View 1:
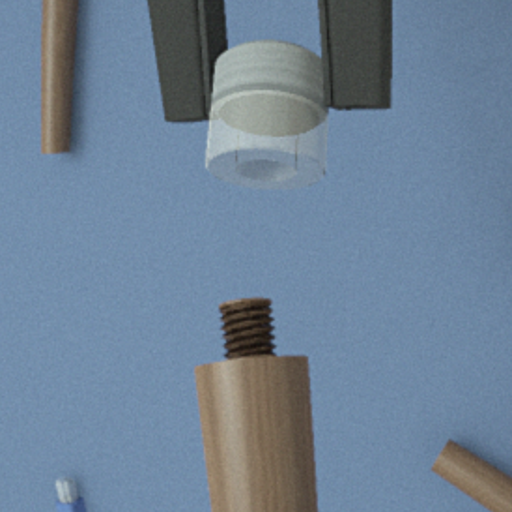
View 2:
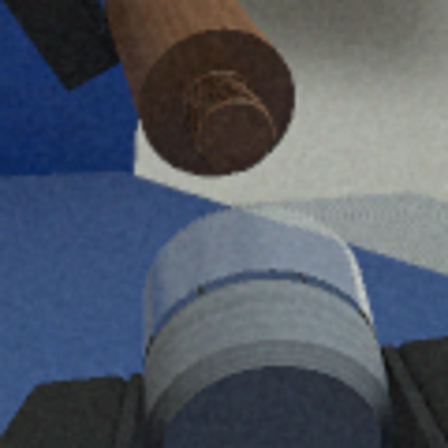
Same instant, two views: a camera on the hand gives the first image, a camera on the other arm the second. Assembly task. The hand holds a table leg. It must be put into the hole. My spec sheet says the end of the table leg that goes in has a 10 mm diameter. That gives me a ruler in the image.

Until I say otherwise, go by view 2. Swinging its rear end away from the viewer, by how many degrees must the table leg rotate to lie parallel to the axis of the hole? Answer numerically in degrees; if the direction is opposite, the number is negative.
-4
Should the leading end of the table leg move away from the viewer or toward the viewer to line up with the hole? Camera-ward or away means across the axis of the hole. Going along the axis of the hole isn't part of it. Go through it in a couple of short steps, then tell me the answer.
View 2: leading end at (235, 137), hole at (253, 297)
View 1: leading end at (245, 302), hole at (265, 170)
Let g be the gap along the axis, d the offset away from view 2's camera, and s the offset to the right in view 2
s ≈ 0.4 mm
In view 2 it looks 19.2 mm out along the axis: 0.58 g - 0.82 d = 19.2
In view 1 it looks 23.5 mm out along the axis: 0.93 g + 0.34 d + 0.12 s = 23.5
Solving: g = 26.8 mm, d = -4.4 mm
So: Away
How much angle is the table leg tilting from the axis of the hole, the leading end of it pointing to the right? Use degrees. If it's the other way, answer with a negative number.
9
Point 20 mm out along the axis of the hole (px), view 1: (258, 270)
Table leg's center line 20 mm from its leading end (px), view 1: (256, 414)
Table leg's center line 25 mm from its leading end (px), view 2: (197, 66)
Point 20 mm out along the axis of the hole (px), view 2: (240, 199)
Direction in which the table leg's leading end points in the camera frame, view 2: [0.17, 0.40, -0.90]
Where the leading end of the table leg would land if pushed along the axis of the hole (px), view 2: (252, 261)
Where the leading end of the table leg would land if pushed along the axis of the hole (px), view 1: (255, 162)
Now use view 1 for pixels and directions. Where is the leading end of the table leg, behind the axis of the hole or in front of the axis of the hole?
In front
